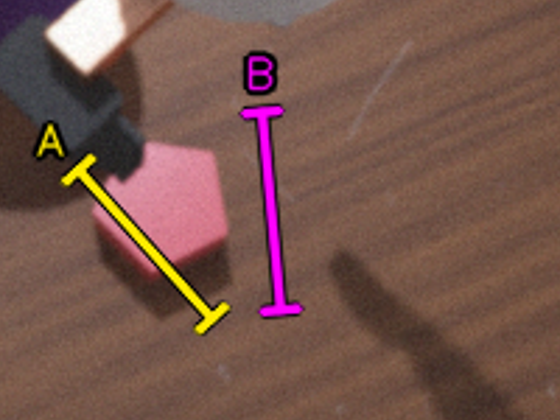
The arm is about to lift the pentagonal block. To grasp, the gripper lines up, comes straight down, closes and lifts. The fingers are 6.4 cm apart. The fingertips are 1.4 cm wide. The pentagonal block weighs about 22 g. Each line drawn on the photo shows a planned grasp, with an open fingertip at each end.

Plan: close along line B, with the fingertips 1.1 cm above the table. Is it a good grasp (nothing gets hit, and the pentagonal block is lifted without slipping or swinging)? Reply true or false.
false
